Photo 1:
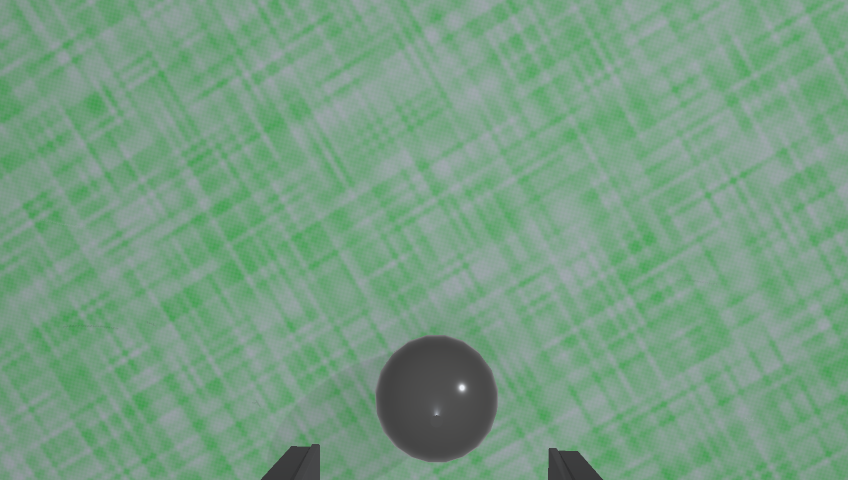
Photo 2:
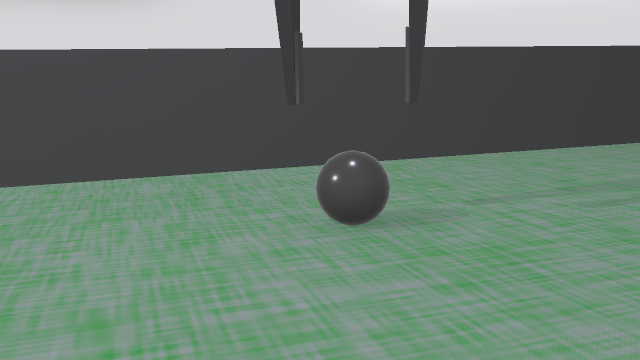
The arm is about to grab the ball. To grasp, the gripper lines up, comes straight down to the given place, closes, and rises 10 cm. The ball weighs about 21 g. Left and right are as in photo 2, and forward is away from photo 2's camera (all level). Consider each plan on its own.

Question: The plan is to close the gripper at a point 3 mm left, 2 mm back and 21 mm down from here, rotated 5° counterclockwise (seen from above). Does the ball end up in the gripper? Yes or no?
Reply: No

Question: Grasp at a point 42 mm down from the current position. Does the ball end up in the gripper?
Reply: Yes

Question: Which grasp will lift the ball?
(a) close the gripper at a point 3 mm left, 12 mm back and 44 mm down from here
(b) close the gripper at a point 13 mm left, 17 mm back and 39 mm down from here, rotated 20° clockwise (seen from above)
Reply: (a)
